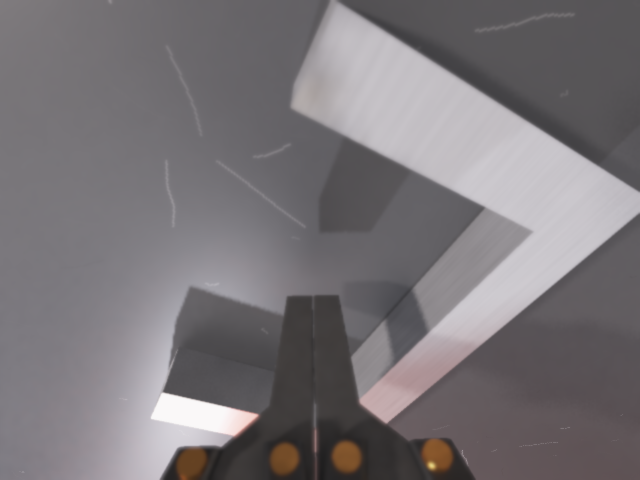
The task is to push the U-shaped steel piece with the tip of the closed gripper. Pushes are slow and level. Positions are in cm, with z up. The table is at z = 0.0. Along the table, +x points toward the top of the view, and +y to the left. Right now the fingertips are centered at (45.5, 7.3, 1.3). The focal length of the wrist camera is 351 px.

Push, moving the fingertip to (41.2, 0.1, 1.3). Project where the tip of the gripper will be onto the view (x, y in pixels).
(521, 390)

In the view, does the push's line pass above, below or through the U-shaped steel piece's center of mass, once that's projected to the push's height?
Through it

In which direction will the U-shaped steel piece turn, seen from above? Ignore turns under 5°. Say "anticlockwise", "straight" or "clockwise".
straight

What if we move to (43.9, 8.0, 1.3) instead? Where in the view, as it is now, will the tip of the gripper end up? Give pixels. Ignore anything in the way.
(288, 347)
